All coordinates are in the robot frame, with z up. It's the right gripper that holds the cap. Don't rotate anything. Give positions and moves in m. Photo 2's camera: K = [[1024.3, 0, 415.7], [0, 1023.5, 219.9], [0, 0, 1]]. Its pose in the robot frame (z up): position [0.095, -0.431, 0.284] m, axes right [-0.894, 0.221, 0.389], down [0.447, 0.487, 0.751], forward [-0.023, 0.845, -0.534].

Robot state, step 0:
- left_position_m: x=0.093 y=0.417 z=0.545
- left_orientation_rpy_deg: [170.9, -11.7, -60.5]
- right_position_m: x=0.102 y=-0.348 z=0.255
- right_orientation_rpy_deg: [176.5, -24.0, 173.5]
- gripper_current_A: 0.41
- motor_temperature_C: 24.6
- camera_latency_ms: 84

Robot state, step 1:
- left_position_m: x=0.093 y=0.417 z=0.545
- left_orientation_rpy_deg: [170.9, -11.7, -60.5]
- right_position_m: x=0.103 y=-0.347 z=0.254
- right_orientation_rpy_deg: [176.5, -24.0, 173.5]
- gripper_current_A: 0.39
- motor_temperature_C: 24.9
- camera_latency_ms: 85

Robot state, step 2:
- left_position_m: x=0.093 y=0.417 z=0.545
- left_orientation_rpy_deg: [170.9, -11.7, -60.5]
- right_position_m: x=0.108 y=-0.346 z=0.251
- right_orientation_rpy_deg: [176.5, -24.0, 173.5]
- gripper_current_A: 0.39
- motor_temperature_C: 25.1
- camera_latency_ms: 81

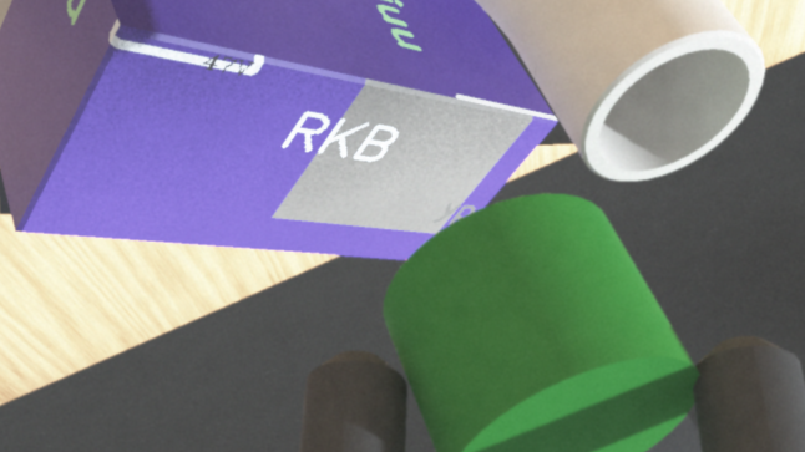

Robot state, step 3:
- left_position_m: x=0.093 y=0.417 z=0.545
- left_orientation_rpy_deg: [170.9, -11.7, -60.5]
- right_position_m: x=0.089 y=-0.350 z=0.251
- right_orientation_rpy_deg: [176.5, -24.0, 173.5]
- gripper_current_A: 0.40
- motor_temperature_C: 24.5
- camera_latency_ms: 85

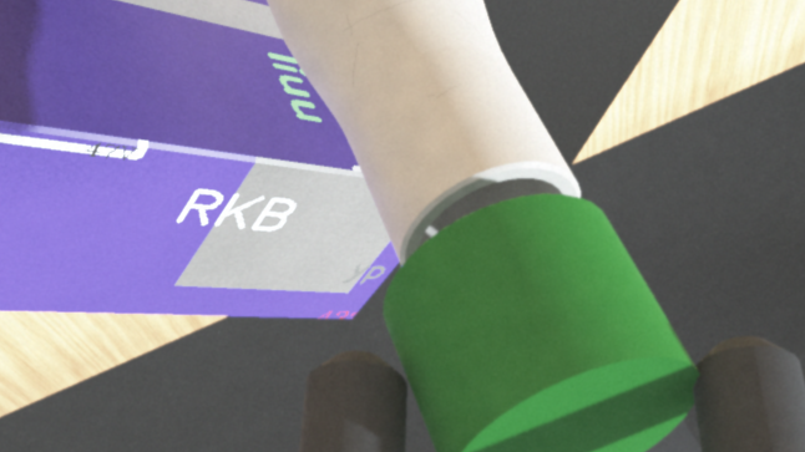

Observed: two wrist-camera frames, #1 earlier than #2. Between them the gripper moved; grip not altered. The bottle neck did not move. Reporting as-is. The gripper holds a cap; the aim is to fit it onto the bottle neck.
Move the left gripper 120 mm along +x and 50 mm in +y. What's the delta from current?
x=0.120 y=0.050 z=0.000

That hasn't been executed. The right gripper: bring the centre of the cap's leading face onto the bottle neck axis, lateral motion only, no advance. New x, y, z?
x=0.088 y=-0.350 z=0.251
